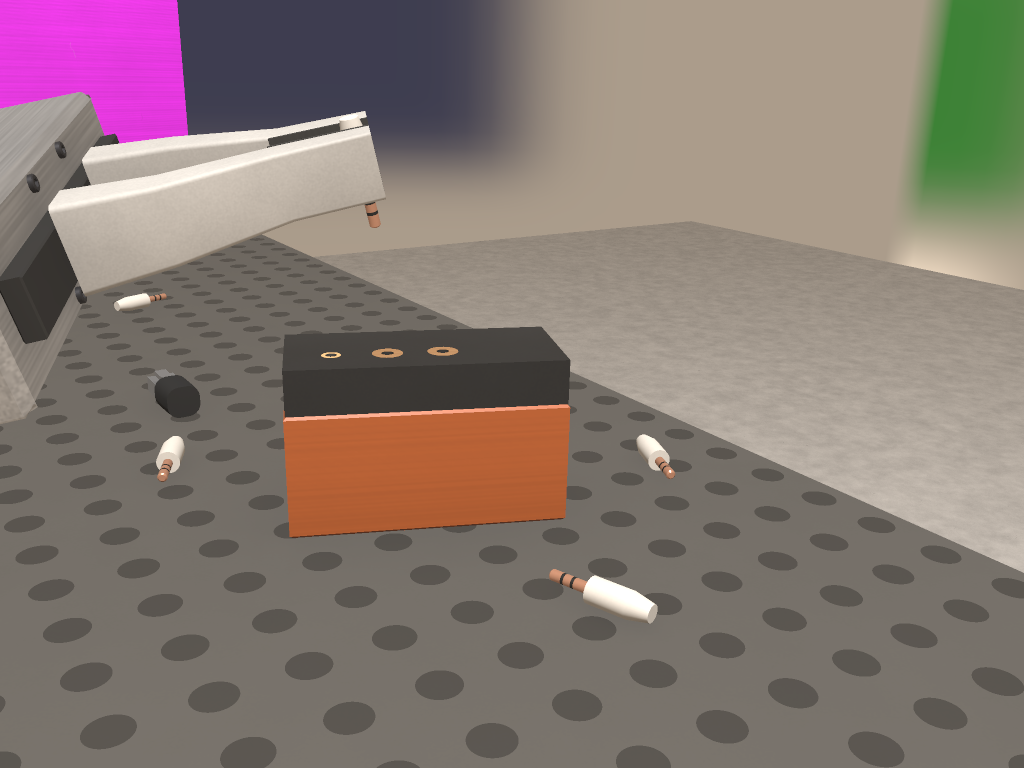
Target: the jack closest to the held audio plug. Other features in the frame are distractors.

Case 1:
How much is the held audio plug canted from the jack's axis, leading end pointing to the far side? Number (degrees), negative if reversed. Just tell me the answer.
10
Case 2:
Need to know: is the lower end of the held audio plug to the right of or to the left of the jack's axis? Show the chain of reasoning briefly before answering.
Leading end at x=375, y=226, jack at x=387, y=353
Gap along the axis ≈ 41.1 mm
Pushed straight in, it lands at x=378, y=354
Its miss has a component of 9.0 px left
Scale that way ≈ 3.12 px/mm
Offset = 9.0 / 3.12 = 2.9 mm
Final answer: Left
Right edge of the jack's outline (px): x=393, y=353
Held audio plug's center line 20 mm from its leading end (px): x=360, y=164
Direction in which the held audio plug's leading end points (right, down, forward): [0.17, 0.85, 0.50]
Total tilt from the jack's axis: 16°
